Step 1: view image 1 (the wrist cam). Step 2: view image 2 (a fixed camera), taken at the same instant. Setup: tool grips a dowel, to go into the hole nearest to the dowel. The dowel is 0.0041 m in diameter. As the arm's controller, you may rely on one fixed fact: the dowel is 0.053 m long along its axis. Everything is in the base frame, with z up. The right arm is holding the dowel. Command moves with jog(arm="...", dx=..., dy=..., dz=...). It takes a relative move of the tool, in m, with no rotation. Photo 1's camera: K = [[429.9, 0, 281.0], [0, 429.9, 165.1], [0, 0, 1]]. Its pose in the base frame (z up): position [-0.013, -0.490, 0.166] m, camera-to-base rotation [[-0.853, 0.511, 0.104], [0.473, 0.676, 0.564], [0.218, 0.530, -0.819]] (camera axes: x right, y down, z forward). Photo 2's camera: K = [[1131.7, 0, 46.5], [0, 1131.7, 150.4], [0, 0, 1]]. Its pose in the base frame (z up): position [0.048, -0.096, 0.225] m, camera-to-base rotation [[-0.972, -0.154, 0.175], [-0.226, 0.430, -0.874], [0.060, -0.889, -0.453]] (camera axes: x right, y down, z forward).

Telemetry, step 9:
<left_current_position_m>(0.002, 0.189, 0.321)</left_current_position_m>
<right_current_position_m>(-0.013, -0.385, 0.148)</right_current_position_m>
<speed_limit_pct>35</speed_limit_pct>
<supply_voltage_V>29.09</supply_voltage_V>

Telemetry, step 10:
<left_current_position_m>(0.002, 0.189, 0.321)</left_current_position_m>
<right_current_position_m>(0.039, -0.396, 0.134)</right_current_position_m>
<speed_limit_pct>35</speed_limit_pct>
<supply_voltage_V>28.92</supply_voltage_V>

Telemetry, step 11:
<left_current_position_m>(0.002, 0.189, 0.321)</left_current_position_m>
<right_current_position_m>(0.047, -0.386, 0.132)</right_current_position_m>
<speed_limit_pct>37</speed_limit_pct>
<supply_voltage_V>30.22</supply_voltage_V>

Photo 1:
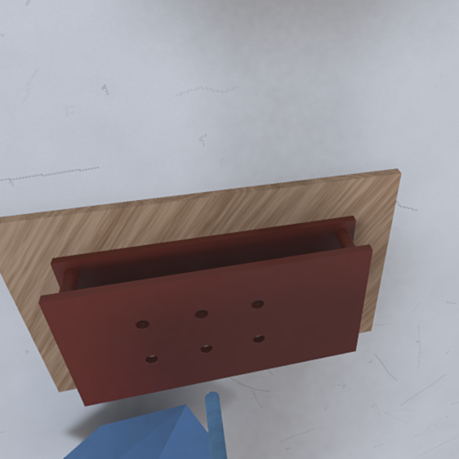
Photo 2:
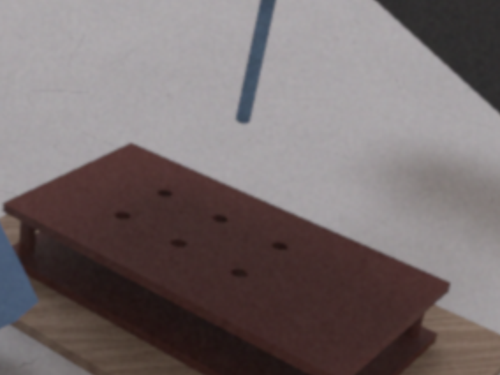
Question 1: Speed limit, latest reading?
37%

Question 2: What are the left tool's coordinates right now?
(0.002, 0.189, 0.321)

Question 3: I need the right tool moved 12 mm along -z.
jog(arm="right", dx=0.000, dy=0.000, dz=-0.012)

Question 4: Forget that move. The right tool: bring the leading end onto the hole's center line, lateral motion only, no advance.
jog(arm="right", dx=0.002, dy=0.001, dz=0.000)
